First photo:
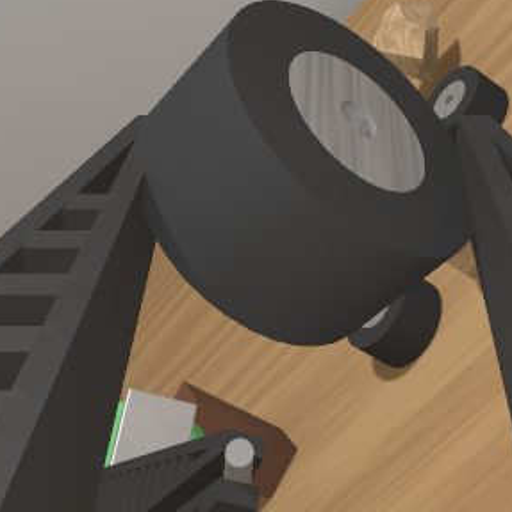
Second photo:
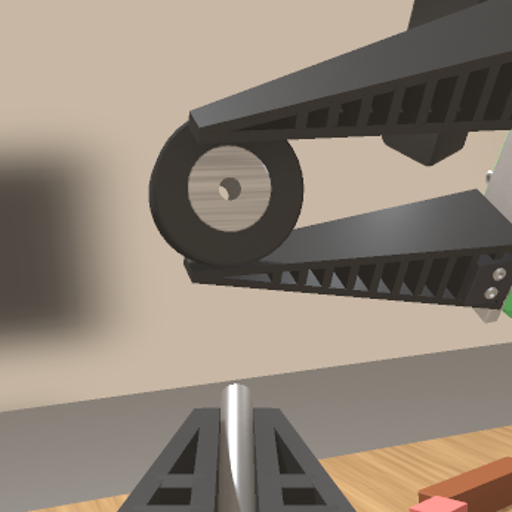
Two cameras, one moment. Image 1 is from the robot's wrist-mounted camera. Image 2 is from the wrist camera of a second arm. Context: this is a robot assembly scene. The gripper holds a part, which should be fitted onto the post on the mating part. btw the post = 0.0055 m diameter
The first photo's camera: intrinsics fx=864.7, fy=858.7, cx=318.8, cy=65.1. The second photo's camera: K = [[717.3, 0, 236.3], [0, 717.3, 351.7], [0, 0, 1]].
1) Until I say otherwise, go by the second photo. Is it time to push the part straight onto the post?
Not yet. Swing the part's tail end 9° right and 33° to the near side, pivoting on its leading end. Shift the part 1.7 mm right. Then guide it straight on.
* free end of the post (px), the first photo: [239, 452]
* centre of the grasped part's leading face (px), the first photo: [258, 212]
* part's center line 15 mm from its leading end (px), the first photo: [329, 146]
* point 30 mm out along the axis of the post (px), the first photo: [245, 382]
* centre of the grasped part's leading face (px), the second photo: [229, 188]
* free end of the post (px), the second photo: [236, 395]
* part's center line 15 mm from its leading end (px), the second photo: [221, 194]
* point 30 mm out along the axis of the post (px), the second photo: [236, 295]
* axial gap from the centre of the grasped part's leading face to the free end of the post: 76.7 mm
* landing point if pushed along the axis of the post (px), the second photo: [226, 394]
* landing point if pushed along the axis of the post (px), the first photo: [239, 443]
